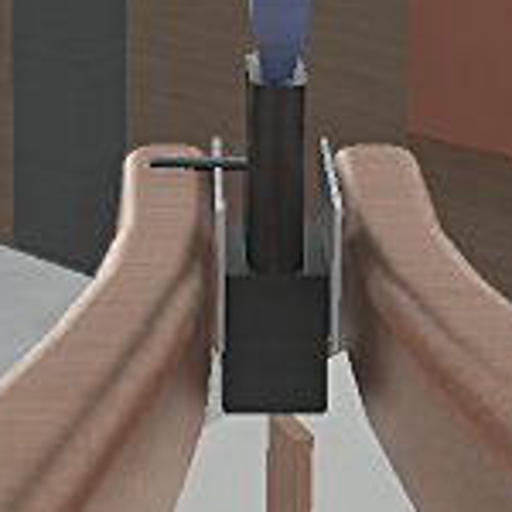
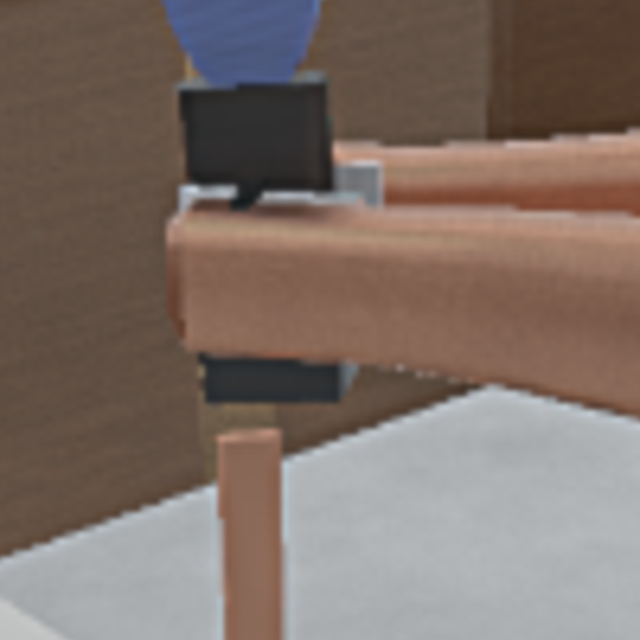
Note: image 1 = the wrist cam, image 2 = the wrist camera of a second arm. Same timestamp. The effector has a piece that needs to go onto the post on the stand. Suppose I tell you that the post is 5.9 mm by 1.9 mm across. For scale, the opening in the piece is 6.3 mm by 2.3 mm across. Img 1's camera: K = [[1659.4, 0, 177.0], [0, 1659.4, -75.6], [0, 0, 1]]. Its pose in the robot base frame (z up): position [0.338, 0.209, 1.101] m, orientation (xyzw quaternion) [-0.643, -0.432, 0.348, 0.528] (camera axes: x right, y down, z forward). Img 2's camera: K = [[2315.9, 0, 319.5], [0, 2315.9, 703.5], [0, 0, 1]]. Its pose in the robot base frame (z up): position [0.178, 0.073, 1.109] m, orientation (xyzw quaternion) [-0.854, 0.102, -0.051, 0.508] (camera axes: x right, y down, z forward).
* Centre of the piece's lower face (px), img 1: (270, 384)
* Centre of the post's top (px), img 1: (290, 424)
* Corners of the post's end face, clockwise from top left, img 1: (266, 411), (285, 407), (314, 437), (295, 441)
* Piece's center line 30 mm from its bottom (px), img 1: (276, 44)
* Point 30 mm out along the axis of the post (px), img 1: (298, 102)
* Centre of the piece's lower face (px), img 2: (281, 387)
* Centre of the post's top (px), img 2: (248, 435)
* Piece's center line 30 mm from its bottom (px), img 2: (249, 56)
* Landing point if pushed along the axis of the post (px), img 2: (283, 445)
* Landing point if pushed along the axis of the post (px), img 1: (269, 445)

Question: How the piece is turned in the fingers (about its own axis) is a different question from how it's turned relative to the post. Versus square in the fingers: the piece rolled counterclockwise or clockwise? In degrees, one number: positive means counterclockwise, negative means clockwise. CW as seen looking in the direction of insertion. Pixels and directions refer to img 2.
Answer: 0

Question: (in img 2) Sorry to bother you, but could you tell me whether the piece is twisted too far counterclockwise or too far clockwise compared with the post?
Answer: Clockwise

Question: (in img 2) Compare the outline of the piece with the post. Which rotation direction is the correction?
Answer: Counterclockwise

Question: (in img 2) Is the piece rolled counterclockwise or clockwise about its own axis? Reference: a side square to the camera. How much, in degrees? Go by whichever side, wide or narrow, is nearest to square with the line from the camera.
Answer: Clockwise, 13°

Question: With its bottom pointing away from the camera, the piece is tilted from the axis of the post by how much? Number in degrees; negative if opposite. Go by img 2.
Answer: -1

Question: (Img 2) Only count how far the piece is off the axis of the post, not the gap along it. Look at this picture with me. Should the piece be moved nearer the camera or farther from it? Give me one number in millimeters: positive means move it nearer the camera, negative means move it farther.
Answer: -3 mm

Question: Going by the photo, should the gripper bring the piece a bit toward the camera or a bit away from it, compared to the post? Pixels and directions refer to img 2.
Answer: A bit away from the camera, 3 mm.

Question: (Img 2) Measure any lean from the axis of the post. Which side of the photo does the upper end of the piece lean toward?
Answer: The left.

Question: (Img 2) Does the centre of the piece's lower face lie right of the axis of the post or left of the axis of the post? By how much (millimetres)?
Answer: Right, 3 mm

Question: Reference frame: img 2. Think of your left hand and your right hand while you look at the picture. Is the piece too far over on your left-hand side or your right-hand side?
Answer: It's too far over on the right-hand side.
